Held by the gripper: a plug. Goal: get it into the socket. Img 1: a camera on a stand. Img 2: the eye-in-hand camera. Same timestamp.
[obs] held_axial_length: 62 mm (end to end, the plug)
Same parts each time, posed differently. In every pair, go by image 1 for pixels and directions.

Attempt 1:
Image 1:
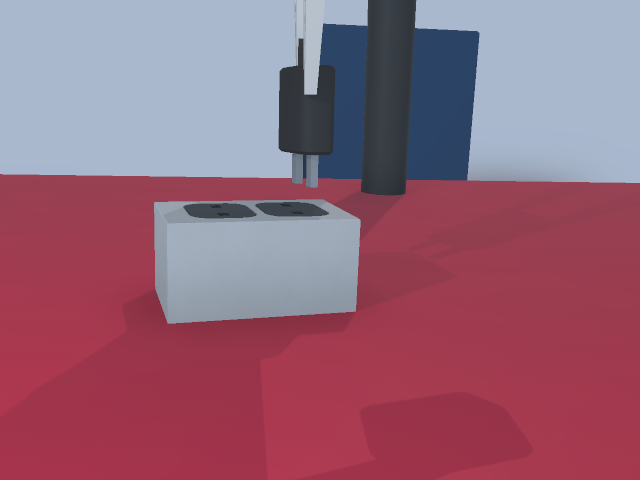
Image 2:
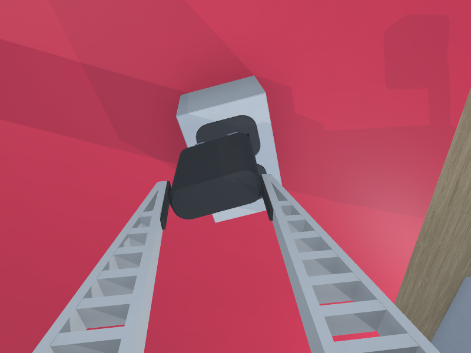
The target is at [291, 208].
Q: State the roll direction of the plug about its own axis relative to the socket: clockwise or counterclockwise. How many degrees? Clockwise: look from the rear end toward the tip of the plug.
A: counterclockwise, 4 degrees

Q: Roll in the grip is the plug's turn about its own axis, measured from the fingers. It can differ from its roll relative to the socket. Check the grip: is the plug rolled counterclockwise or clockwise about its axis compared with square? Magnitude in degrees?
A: counterclockwise, 16 degrees

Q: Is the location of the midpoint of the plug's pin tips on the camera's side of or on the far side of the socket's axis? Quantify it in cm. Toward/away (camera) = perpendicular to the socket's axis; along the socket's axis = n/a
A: far side, 0.9 cm

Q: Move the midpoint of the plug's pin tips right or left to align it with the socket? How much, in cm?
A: left, 0.6 cm

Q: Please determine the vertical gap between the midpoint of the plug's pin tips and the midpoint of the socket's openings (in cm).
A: 1.1 cm

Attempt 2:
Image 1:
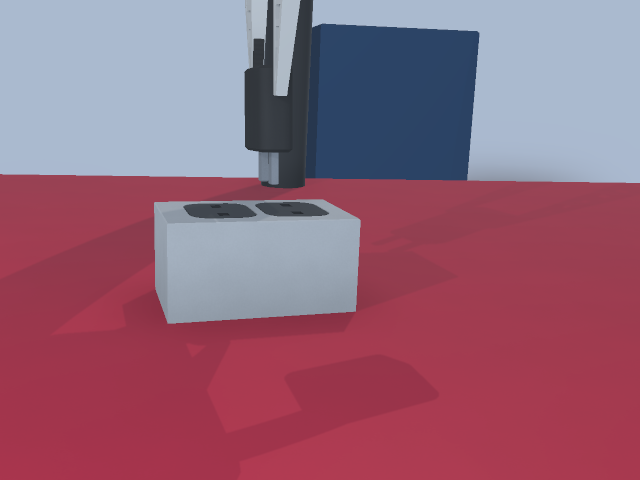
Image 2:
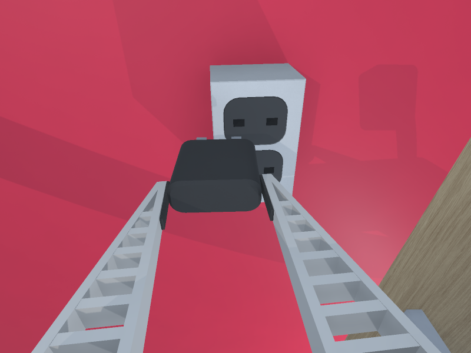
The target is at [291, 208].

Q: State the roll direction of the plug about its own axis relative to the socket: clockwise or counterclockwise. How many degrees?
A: 0 degrees

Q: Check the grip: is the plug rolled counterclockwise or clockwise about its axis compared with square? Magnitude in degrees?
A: 0 degrees

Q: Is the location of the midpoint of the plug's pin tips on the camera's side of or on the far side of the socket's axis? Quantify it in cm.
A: far side, 2.2 cm

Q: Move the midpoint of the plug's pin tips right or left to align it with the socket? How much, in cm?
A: right, 1.3 cm

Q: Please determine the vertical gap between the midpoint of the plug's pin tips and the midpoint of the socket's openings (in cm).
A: 1.0 cm

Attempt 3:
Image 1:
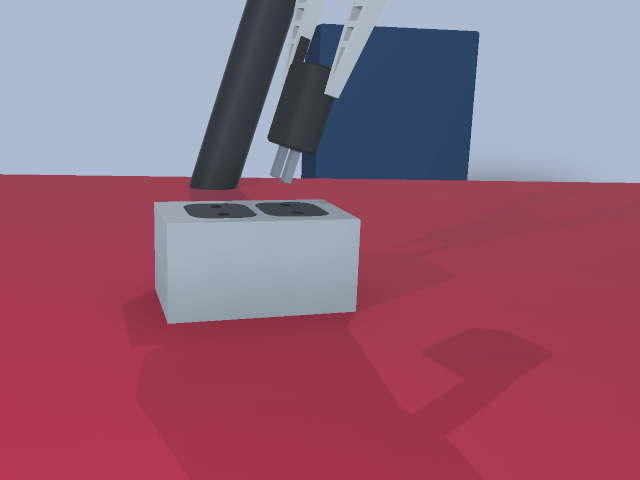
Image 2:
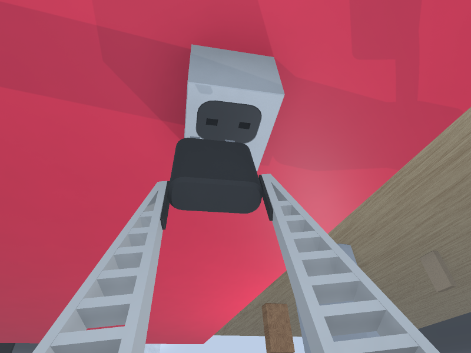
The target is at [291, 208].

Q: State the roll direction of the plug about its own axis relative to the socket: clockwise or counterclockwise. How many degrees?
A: 0 degrees

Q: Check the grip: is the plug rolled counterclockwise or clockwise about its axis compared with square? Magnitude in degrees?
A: clockwise, 10 degrees

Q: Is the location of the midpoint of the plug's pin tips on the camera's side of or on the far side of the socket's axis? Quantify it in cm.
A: far side, 0.9 cm

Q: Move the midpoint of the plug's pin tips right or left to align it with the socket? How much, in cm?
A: right, 0.7 cm

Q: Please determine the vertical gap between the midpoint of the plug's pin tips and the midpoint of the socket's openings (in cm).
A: 1.4 cm

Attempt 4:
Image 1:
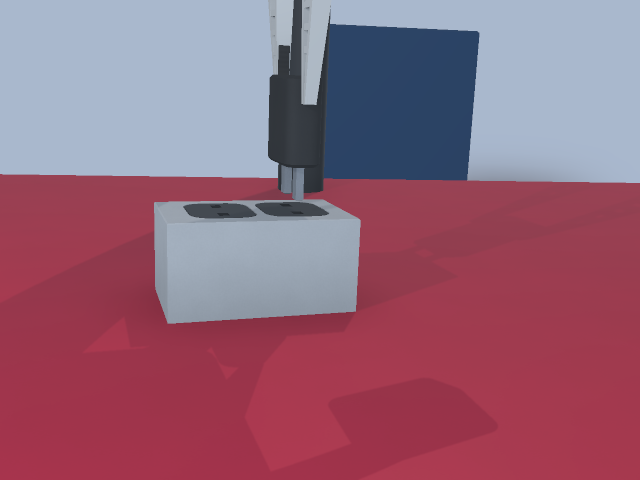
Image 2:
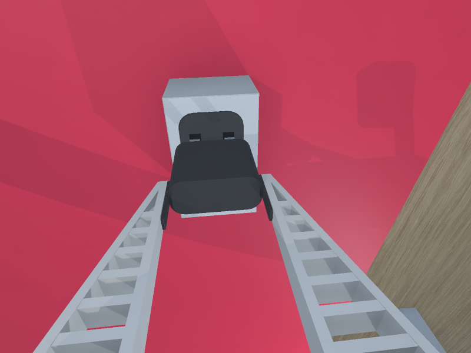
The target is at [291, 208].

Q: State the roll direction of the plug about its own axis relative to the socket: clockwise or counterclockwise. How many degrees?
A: 0 degrees

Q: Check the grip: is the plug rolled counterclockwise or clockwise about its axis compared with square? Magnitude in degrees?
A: 0 degrees

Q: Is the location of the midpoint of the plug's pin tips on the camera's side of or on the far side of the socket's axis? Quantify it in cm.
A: 0.0 cm

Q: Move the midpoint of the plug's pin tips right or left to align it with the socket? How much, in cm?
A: 0.0 cm

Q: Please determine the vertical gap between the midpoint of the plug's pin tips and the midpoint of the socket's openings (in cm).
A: 0.7 cm
